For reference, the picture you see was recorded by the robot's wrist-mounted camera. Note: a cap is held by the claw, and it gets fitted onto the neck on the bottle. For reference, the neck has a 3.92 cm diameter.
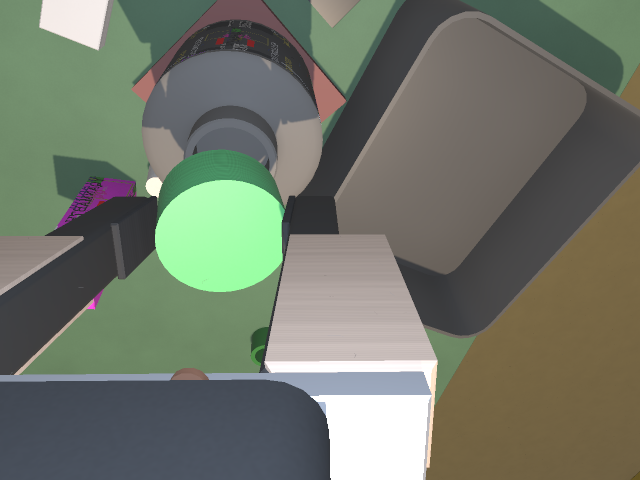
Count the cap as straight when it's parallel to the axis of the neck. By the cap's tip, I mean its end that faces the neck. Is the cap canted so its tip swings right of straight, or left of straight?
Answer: Left

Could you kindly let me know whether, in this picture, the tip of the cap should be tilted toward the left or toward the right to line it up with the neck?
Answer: The tip should be tilted toward the right.

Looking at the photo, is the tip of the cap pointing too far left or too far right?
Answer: It's pointing too far left.

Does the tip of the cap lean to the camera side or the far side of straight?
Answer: It leans to the far side, by 3°.

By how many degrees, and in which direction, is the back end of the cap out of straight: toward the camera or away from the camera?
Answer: 3°, toward the camera

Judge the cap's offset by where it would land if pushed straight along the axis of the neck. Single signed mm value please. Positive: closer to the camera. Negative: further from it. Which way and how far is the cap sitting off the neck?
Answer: -0.8

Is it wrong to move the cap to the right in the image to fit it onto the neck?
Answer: No

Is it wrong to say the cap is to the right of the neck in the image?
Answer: Yes
